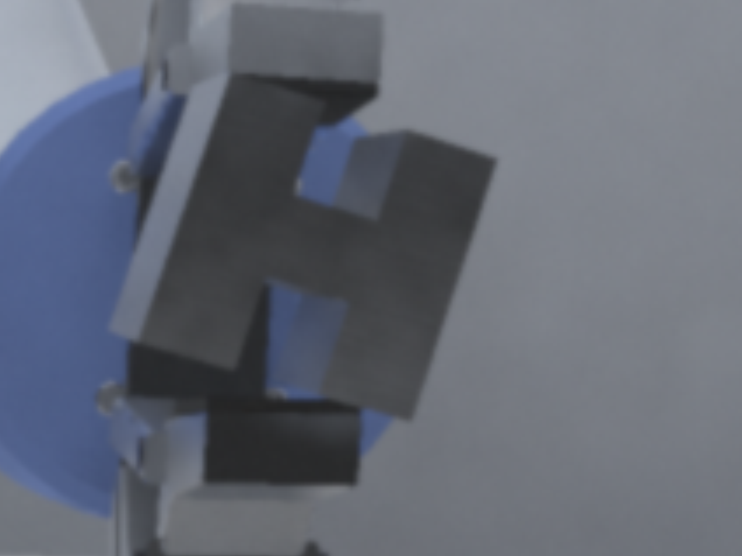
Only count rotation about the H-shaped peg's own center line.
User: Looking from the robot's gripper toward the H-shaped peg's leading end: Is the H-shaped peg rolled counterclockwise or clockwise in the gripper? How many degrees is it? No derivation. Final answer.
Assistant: 15° counterclockwise
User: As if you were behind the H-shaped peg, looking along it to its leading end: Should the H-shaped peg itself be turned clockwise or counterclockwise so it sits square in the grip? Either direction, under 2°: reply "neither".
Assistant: Clockwise
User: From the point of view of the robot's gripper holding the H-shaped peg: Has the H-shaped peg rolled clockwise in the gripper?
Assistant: No
